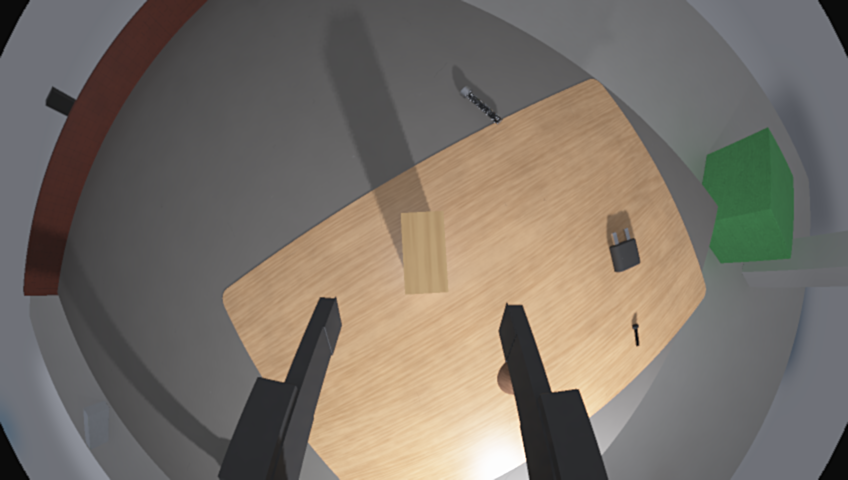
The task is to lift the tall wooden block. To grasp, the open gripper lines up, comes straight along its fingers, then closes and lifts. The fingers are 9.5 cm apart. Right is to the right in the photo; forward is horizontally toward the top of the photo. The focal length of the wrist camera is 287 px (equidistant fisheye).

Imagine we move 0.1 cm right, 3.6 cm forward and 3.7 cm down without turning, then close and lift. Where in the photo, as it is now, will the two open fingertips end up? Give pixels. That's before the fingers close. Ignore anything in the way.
[355, 253] and [489, 258]

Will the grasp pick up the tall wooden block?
No

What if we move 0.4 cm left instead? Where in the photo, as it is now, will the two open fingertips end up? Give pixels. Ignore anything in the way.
[332, 310] and [494, 317]

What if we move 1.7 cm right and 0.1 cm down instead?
[368, 312] and [528, 315]
